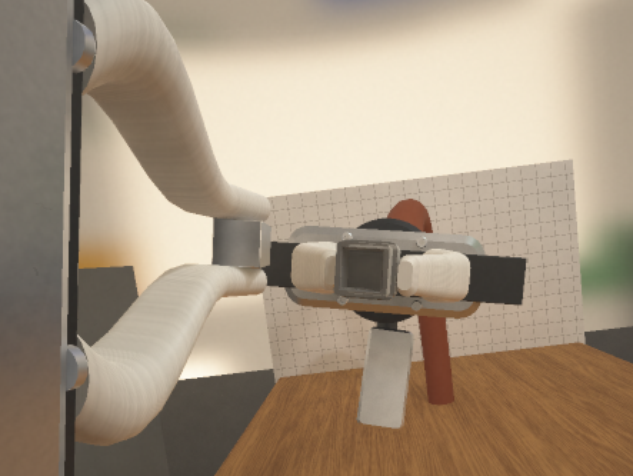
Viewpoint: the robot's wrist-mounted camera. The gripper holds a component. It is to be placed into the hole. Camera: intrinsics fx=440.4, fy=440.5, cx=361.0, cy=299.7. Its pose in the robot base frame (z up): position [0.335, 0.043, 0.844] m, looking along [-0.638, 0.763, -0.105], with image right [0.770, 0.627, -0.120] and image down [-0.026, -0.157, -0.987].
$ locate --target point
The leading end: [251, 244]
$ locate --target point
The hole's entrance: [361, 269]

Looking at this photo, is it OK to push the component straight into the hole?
Not yet. Tilt the component's tail end 15 degrees left and 2 degrees up in the image, pivoting on its leading end. Move the component 29 mm right and 7 mm down in the image. Then guide it straight in.
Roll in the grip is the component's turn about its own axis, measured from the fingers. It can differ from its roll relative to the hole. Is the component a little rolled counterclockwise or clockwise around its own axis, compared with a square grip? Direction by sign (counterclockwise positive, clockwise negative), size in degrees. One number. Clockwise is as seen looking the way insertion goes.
0
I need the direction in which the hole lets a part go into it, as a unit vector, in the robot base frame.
[-0.52, 0.85, -0.05]
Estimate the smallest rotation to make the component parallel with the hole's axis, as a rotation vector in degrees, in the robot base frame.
[-3, -3, -15]
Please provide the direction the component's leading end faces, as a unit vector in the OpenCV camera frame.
[-0.12, -0.11, 0.99]
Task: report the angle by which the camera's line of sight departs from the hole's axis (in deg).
8 degrees
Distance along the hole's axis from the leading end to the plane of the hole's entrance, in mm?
Unclear when looking along the axis: about 2 to 15 mm. A look from the side would settle it.
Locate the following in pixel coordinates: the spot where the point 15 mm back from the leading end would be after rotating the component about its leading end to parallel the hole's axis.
[227, 241]
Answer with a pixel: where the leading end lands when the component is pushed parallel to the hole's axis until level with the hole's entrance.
[264, 246]
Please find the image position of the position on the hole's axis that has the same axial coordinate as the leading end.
[356, 269]
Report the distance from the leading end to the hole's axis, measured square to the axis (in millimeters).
30 mm
